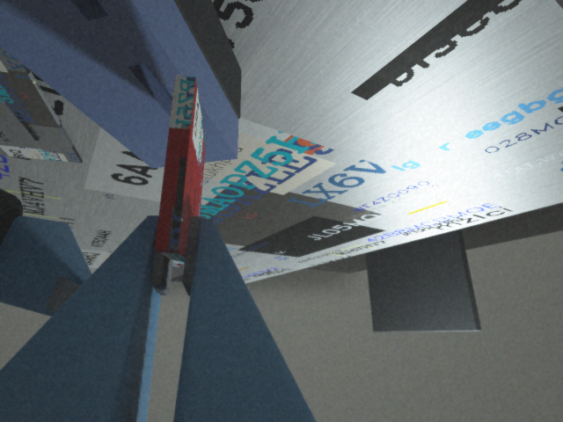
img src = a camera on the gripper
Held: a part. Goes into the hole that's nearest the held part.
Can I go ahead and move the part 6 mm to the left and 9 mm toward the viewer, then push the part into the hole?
No. That move goes the wrong way. Tilt the part's tail end 5° toward the viewer, pivoting on its leading end. Roll it 19° anticlockwise, as seen from its tail end. Shift the part 6 mm to the left and 9 mm away from the viewer. Then guide it straight in.
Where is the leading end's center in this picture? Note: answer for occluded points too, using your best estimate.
(193, 115)
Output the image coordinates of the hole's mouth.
(170, 107)
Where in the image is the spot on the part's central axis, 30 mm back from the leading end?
(182, 225)
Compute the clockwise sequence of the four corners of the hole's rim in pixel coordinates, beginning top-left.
(127, 66), (145, 63), (202, 137), (188, 138)
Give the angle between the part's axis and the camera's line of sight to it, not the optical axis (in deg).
61°
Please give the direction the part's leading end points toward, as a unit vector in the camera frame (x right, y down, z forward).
[0.02, -0.97, 0.26]
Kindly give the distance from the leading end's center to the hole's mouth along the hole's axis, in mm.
8 mm
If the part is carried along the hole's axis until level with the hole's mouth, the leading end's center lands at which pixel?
(195, 91)
